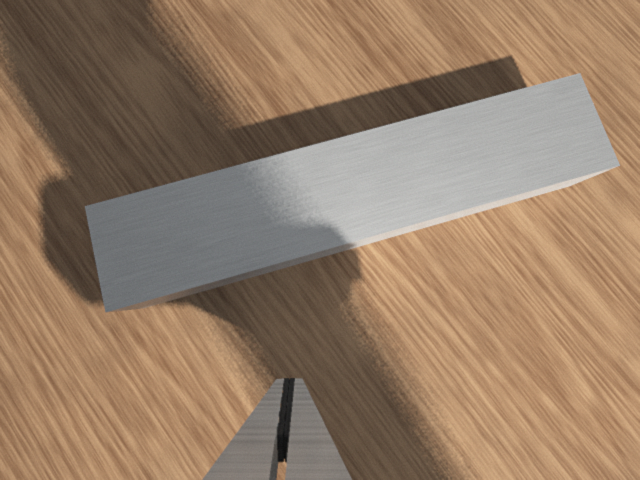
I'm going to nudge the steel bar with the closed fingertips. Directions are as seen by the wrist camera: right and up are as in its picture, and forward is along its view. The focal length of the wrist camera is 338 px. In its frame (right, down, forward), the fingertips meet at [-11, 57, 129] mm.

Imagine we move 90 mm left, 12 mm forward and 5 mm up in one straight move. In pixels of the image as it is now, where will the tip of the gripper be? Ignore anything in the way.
[76, 364]

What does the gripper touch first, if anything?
Nothing
